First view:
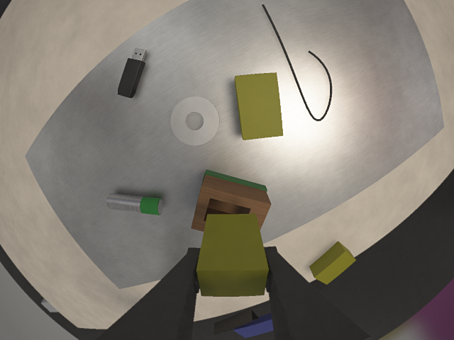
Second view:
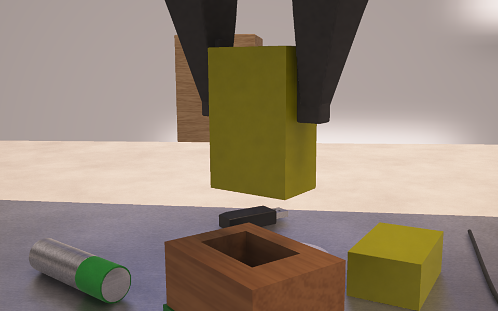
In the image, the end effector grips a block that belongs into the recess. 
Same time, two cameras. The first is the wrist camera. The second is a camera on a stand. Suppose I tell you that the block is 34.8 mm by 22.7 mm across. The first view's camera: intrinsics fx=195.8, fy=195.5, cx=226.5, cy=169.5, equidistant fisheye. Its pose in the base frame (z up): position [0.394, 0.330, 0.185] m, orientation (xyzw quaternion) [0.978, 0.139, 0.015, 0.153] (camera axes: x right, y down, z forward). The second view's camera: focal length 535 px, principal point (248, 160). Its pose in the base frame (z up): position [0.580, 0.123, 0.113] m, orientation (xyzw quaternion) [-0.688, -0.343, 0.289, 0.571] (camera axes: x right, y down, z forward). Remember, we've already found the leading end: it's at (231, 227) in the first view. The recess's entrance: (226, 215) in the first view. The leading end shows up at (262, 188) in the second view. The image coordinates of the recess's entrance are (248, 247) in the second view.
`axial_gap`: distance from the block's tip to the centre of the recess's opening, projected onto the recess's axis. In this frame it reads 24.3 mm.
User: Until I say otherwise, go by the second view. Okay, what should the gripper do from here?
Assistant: Twist the block 17.4 deg clockwise, as seen from its tail end. Move the block 0.0057 m left and 0.0008 m closer to the camera. Then guide it straight in.
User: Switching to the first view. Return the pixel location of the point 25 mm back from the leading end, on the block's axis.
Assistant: (232, 249)
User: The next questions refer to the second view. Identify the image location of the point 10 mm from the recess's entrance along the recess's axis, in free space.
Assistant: (248, 223)
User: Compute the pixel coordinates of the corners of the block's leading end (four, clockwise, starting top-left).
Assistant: (210, 187), (244, 177), (315, 188), (285, 200)
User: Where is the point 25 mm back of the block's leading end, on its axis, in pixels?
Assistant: (262, 125)
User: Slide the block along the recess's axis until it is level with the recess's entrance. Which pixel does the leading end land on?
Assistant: (262, 246)
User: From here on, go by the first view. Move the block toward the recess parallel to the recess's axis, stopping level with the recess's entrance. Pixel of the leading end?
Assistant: (231, 211)
